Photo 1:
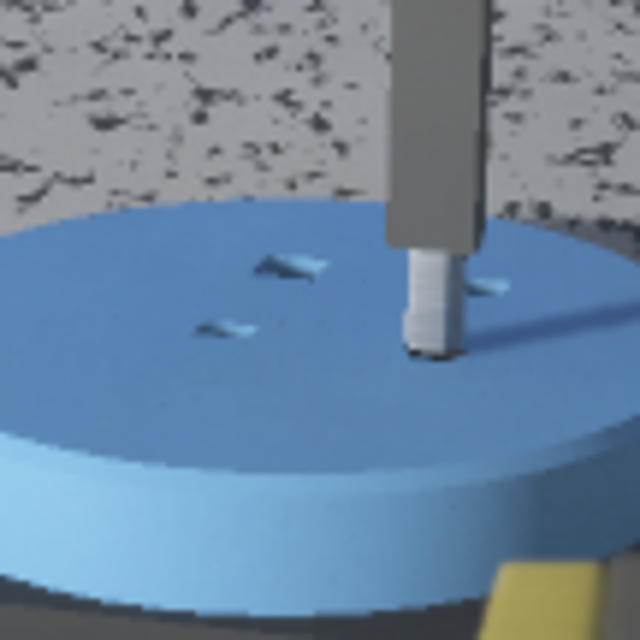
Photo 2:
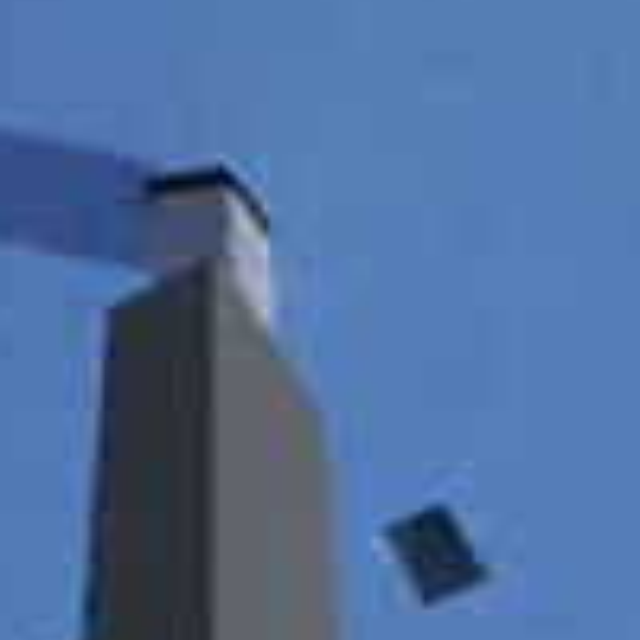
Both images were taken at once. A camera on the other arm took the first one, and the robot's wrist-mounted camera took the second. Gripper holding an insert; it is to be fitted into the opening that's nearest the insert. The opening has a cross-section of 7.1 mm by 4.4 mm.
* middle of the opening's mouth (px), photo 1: x=433, y=353
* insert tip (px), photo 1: x=431, y=346
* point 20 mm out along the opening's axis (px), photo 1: x=439, y=178
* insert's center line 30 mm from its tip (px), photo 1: x=440, y=80
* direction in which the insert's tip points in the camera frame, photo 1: [-0.09, 0.94, 0.32]
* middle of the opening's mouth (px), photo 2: x=212, y=221
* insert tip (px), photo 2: x=217, y=231
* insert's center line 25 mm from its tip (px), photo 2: x=217, y=548
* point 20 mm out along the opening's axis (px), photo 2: x=212, y=459
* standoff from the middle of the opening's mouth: 0.8 mm
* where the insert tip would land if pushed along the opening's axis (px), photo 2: x=217, y=223
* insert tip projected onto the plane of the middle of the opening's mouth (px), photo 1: x=431, y=353
